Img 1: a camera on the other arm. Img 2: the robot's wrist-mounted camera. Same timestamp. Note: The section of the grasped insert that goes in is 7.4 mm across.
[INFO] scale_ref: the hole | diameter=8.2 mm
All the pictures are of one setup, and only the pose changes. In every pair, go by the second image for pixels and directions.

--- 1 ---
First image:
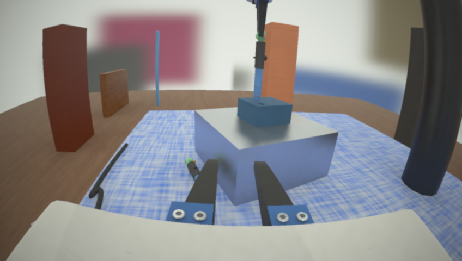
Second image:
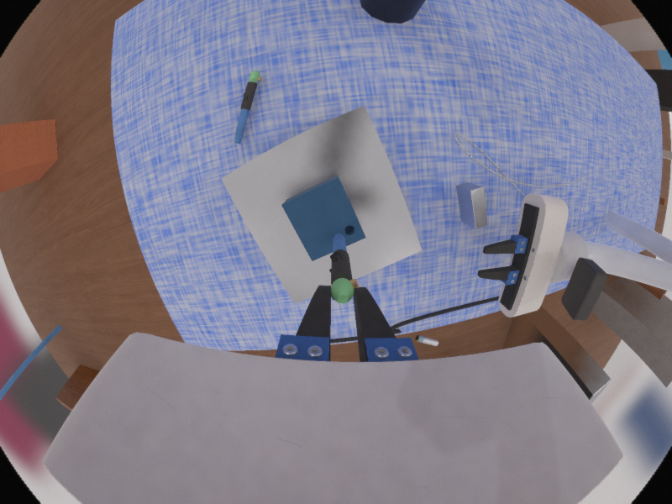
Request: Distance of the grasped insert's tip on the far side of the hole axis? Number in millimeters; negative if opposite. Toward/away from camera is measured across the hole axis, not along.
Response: 3.4
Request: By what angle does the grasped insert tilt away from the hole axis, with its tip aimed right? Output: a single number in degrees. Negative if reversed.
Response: 1
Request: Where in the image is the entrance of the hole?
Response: (349,230)
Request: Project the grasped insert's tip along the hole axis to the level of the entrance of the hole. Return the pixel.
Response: (338,236)

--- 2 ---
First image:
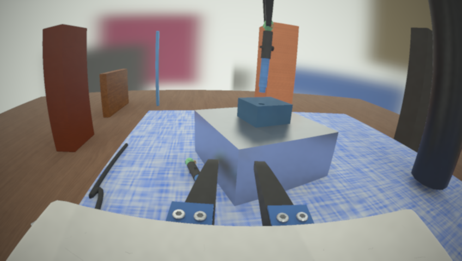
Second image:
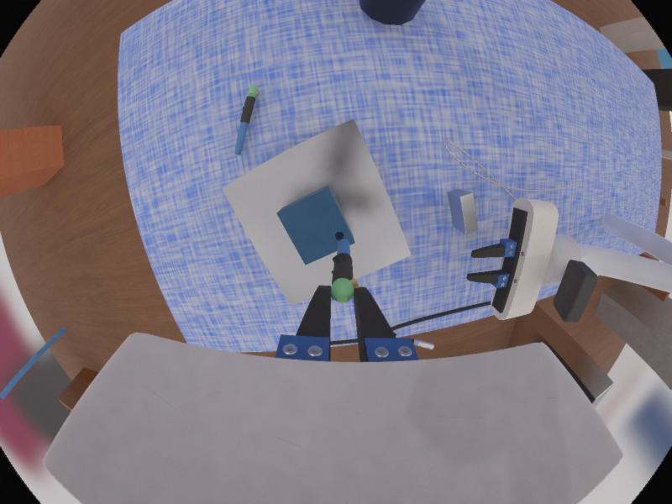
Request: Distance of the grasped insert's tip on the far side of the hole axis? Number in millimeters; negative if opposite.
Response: 1.5
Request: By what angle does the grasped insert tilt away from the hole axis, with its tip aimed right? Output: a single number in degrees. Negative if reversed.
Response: 3
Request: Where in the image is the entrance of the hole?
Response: (339,236)
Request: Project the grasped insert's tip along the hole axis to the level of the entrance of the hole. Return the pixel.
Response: (343,237)
